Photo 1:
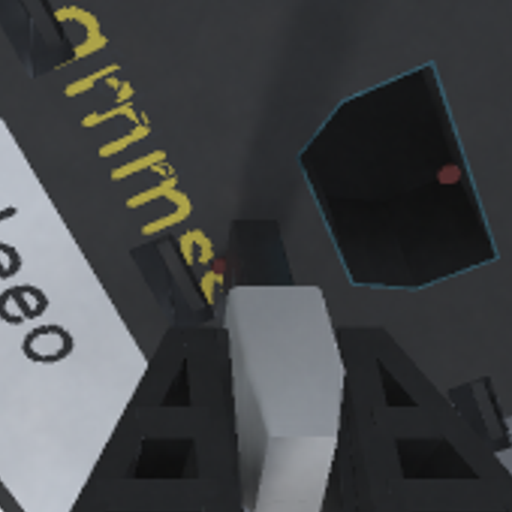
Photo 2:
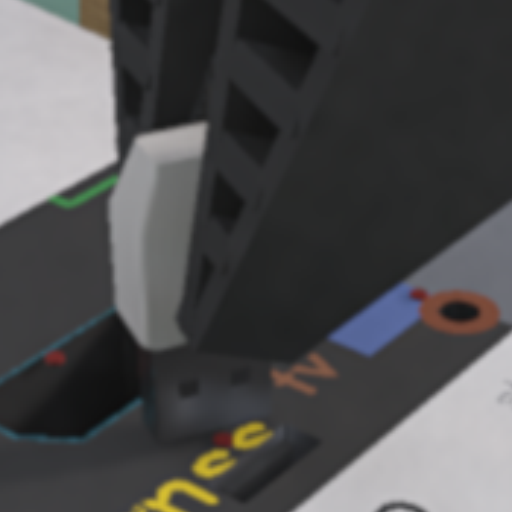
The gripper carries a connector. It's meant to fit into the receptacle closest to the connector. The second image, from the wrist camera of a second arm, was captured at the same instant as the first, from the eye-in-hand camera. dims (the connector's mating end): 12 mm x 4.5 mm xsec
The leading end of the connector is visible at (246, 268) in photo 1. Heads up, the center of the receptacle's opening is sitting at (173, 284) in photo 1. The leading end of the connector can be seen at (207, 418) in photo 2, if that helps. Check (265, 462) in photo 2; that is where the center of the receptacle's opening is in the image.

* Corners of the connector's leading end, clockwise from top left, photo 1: (230, 218), (277, 218), (260, 316), (216, 316)
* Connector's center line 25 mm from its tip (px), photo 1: (286, 443)
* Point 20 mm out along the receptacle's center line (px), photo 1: (195, 418)
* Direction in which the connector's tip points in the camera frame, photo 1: [0.00, -0.68, 0.73]
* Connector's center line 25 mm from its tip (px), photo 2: (201, 185)
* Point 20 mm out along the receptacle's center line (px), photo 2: (266, 280)
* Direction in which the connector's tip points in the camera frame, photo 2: [0.05, 0.76, 0.64]
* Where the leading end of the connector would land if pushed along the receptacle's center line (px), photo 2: (207, 431)
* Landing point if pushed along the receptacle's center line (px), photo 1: (243, 259)
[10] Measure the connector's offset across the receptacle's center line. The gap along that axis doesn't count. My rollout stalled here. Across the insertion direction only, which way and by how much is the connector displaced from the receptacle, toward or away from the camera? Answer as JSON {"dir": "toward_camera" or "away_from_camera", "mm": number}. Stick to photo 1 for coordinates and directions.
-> {"dir": "toward_camera", "mm": 1}
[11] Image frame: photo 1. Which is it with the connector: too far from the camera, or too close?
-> Too close to the camera, 1 mm.
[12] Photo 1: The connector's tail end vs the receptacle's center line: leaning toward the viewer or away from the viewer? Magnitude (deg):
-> 0°
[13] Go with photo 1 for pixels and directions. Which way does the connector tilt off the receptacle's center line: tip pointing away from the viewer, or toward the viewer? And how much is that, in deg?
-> 0°
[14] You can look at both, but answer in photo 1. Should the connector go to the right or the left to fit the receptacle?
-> It should go to the left.
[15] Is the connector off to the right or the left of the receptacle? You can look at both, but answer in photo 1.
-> It's off to the right.
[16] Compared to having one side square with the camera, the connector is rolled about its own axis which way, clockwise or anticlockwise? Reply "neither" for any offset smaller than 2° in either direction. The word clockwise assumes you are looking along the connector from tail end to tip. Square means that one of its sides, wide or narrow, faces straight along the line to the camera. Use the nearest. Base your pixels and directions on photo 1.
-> Clockwise
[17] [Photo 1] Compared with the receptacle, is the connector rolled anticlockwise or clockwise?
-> Clockwise
